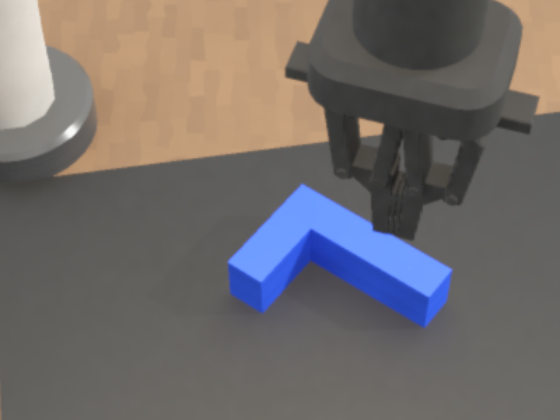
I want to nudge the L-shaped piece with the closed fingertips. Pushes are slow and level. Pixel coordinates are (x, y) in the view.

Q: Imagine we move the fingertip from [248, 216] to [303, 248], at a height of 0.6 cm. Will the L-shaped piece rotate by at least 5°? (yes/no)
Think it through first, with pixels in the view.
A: In the view, it goes mostly right.
The center of mass is at [333, 257]. Projected to the push's height, it's at [333, 266].
The push's line passes through the center of mass.
Pushing right, through the center of mass, slides it with almost no turn.
Answer: no
